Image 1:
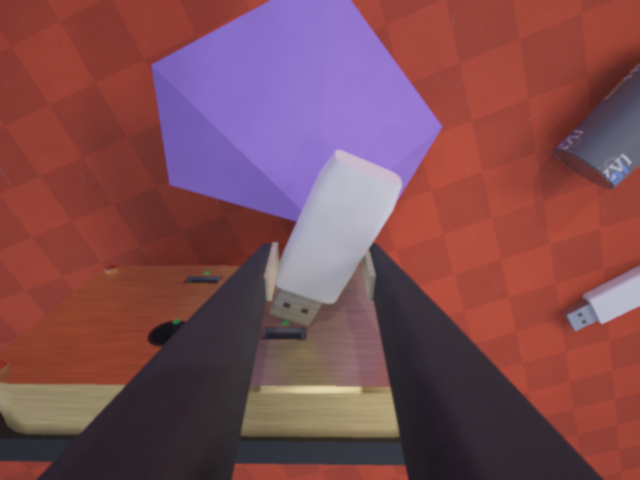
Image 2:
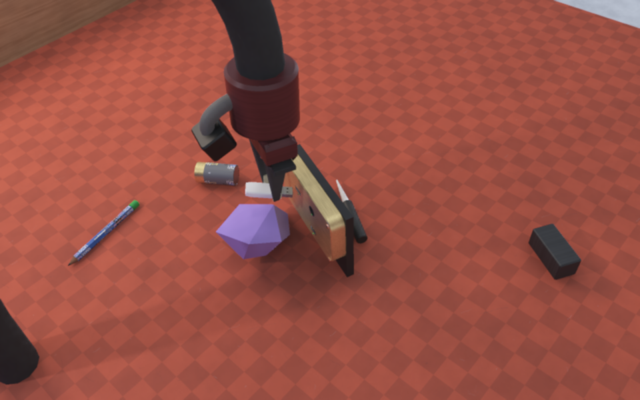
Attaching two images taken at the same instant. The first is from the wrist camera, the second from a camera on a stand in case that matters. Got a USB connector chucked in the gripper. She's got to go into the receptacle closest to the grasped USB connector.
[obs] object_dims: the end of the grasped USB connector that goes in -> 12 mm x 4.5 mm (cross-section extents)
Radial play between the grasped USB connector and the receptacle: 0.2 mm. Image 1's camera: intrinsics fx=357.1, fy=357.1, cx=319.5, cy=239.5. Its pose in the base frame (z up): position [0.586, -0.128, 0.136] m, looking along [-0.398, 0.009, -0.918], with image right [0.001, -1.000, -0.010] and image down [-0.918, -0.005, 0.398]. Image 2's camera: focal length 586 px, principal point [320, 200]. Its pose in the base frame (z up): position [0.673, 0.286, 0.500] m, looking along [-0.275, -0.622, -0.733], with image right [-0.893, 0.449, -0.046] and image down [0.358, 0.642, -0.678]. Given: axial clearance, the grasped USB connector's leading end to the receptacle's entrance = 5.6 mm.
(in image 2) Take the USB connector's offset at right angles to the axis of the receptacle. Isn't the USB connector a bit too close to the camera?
No
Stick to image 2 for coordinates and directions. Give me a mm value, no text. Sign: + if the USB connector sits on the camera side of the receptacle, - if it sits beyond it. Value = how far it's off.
-2
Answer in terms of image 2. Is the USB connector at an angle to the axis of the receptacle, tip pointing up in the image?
no
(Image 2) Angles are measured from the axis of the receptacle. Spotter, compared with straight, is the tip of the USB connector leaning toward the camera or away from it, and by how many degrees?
Toward the camera, 7°
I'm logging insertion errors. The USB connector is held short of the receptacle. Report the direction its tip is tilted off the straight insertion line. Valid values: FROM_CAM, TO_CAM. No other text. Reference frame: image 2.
TO_CAM
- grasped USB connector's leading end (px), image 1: [289, 314]
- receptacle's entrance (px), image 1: [283, 333]
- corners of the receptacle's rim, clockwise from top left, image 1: [263, 328], [305, 328], [304, 339], [261, 338]
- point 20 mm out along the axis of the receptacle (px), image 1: [280, 272]
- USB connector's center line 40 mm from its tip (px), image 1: [349, 203]
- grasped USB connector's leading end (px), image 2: [292, 192]
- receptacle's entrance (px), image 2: [297, 190]
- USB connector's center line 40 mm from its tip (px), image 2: [254, 189]
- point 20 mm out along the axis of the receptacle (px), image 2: [280, 197]
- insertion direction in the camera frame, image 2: [0.89, -0.36, 0.27]
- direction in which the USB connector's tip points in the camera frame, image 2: [0.99, 0.07, 0.16]
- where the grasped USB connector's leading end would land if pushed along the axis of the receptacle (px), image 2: [297, 190]
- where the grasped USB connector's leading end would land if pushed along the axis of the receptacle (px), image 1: [290, 330]
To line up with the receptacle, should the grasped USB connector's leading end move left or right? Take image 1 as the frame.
left
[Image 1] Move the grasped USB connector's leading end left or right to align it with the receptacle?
left
